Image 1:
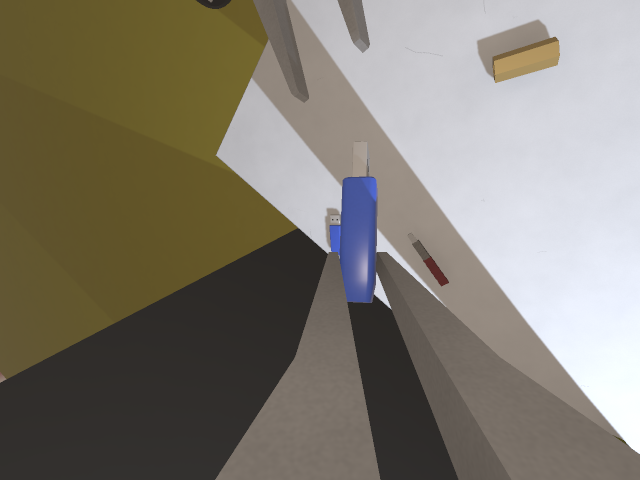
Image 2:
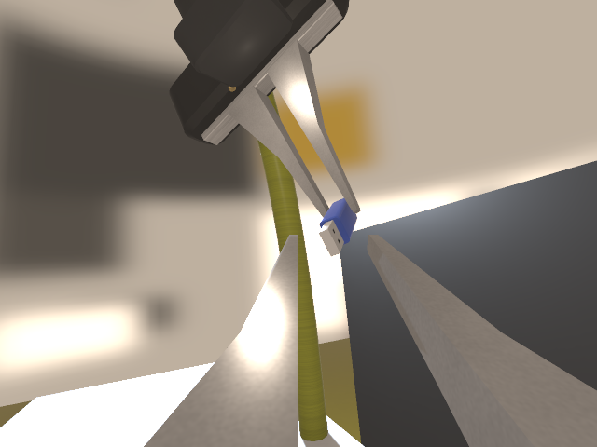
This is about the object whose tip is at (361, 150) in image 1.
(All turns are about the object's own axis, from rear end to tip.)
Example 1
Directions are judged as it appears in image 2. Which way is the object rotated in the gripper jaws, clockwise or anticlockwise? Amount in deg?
Clockwise, 12°

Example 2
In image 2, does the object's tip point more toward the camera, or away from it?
Toward
